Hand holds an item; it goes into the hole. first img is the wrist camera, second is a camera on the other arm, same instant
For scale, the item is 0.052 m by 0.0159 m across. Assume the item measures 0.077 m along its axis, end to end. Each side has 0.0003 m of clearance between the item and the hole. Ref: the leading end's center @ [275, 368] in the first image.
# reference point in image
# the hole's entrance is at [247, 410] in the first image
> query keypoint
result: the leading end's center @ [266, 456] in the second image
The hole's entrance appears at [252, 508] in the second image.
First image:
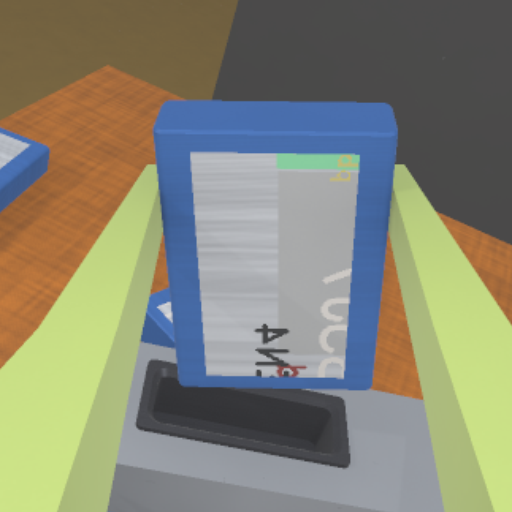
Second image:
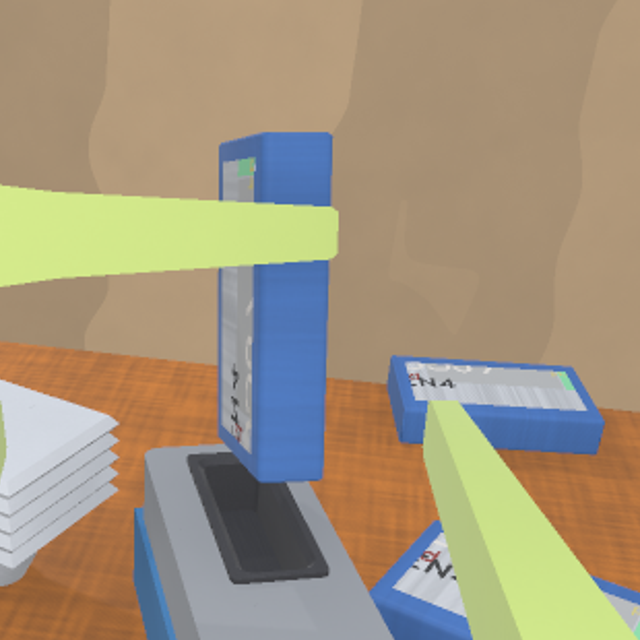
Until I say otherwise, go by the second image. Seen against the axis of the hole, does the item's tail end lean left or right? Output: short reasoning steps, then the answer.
Leading end at [266, 456]
50 mm back along its center line: [269, 255]
If it were straight, that would be at [282, 267]
The difference has a component of 13.9 px left
At about 4.26 px/mm, that's 13.9 / 4.26 = 3.3 mm
Its tail end leans asin(3.3 / 50) = 4° that way, so its leading end points right
Answer: left
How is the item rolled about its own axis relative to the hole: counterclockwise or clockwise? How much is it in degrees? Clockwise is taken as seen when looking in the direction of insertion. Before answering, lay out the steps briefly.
Across its leading end, its midline runs from [237, 457] to [294, 455]
Matched to the hole, that would run from [237, 458] to [294, 455]
So it's rolled about 2° clockwise
Answer: clockwise, 2 deg
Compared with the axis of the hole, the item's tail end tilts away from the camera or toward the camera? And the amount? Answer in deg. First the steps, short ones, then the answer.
If it were straight, the item would be seen about 61° from end-on
It's seen about 77° from end-on
Its tail end leans 77 - 61 = 16° away from the camera, so its leading end points toward the camera
Answer: away, 16 deg
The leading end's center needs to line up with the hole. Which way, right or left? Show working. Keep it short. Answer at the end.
Leading end at [266, 456], hole at [252, 508]
Gap along the axis ≈ 17.4 mm
Pushed straight in, it lands at [261, 514]
Its miss has a component of 9.1 px right
Scale that way ≈ 3.83 px/mm
Offset = 9.1 / 3.83 = 2.4 mm
Answer: left
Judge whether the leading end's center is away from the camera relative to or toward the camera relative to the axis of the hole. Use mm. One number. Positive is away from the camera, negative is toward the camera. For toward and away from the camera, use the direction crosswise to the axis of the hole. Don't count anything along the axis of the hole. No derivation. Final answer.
-2.8
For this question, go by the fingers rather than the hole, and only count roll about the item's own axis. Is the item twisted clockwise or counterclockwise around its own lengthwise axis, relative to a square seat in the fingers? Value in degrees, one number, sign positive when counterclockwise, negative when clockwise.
-2
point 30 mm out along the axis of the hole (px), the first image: [277, 337]
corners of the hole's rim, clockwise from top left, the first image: [160, 370], [332, 405], [336, 451], [152, 416]
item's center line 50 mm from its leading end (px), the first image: [275, 218]
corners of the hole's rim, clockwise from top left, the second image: [202, 460], [259, 457], [311, 563], [244, 569]
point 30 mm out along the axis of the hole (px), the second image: [260, 406]
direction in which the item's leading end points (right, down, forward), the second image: [0.00, 0.97, 0.23]
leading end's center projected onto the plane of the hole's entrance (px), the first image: [258, 408]
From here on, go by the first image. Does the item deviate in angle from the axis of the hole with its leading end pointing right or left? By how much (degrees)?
right, 16 deg
